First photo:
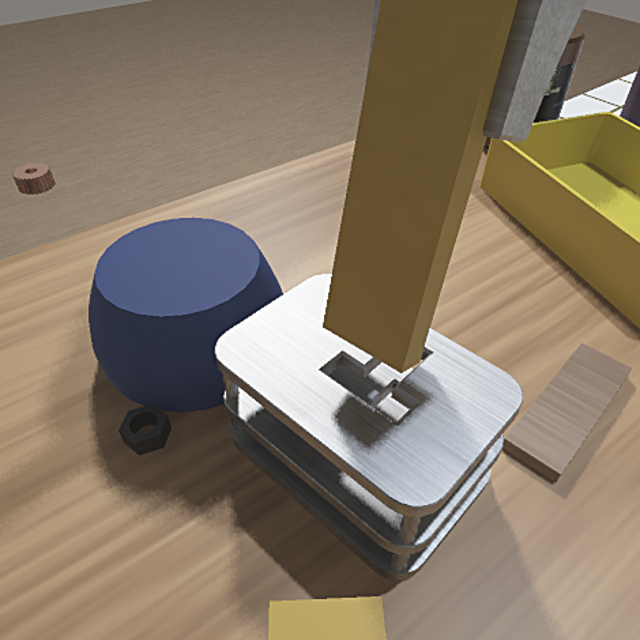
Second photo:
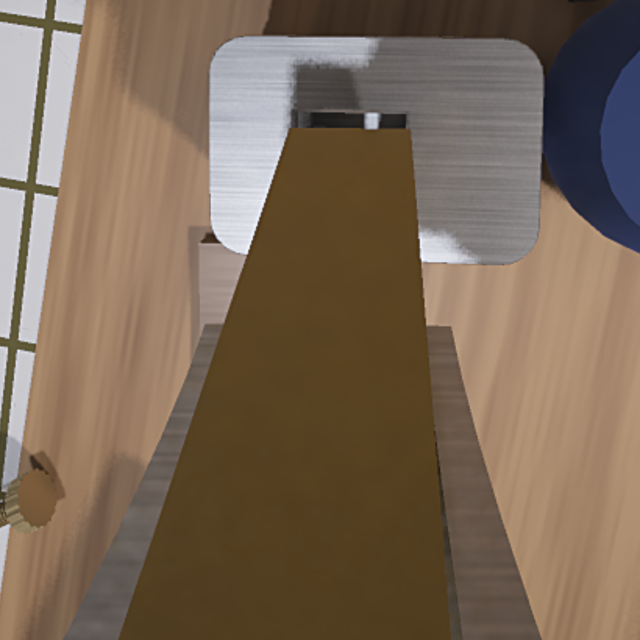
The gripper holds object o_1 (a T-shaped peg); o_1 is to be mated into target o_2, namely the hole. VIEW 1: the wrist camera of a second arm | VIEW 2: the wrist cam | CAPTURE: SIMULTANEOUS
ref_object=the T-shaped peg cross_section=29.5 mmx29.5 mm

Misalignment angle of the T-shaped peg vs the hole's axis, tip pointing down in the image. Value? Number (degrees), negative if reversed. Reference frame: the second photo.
-16

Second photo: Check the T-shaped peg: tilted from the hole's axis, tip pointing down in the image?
no

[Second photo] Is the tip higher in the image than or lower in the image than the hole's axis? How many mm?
lower, 0.7 mm

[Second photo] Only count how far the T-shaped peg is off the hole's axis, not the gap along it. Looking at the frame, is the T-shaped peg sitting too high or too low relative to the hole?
Too low

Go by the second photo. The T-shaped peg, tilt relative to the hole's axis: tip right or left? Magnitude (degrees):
left, 3 deg

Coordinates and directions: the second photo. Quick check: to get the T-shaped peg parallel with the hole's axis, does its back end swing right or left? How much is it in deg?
left, 3 deg
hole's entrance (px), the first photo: [388, 368]
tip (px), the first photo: [389, 334]
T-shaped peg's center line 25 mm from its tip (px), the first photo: [408, 259]
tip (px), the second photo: [350, 182]
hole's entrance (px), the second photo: [349, 168]
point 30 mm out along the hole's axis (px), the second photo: [334, 194]
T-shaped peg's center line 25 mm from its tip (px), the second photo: [344, 238]
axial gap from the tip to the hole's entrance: 13.4 mm
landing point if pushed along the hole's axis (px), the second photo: [356, 171]
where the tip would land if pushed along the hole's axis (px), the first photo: [385, 364]

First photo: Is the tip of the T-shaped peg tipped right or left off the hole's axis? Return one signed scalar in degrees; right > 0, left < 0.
-6

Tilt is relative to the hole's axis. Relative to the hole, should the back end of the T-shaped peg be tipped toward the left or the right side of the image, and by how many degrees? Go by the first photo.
Toward the left side, 6 degrees
